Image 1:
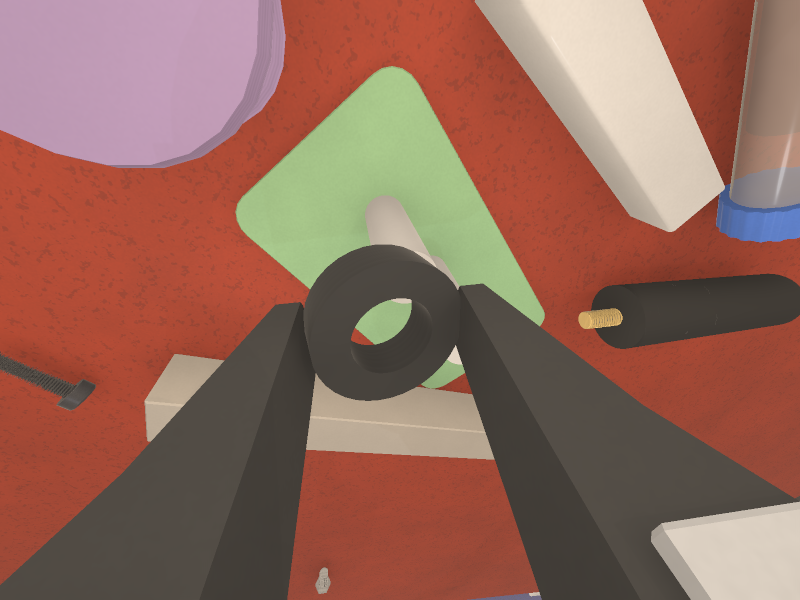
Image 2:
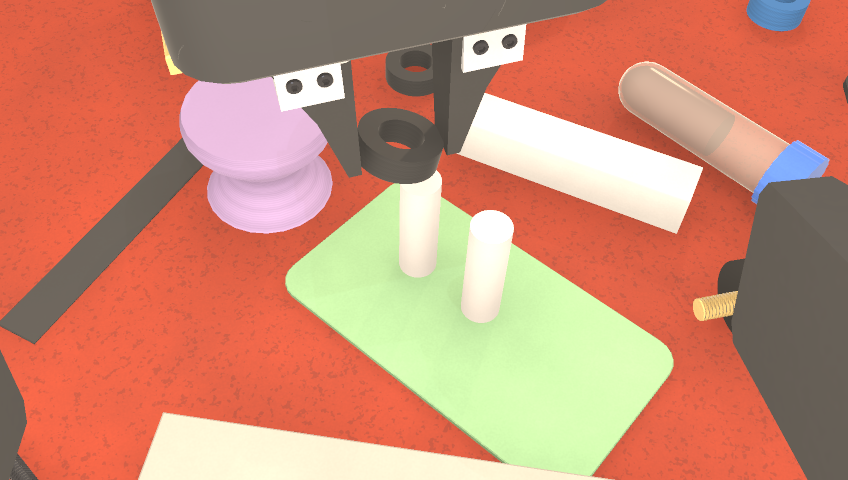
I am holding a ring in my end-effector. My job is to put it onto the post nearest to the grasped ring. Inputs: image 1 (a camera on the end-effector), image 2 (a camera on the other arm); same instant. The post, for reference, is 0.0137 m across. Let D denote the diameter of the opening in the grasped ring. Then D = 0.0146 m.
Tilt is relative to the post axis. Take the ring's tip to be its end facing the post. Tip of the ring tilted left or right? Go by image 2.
Left
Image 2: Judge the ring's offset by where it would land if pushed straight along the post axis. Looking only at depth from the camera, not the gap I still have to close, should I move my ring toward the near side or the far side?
Toward the far side.
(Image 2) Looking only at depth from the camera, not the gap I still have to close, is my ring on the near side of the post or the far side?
It's on the near side.
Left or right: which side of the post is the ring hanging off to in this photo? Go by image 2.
left
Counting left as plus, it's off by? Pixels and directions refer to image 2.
8 mm
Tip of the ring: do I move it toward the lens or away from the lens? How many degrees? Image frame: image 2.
Away from the lens, 8°
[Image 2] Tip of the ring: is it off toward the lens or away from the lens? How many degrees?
Toward the lens, 8°
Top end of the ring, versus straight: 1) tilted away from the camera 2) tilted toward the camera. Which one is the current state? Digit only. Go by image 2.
1
